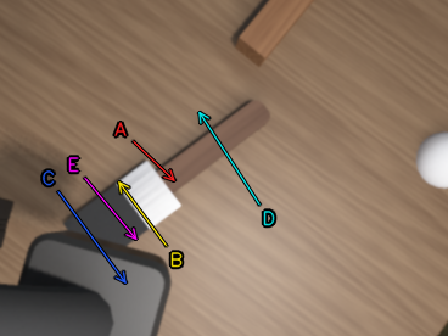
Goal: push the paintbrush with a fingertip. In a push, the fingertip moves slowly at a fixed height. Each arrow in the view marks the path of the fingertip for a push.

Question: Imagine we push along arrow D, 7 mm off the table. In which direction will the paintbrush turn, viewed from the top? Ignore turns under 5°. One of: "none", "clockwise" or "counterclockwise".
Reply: counterclockwise
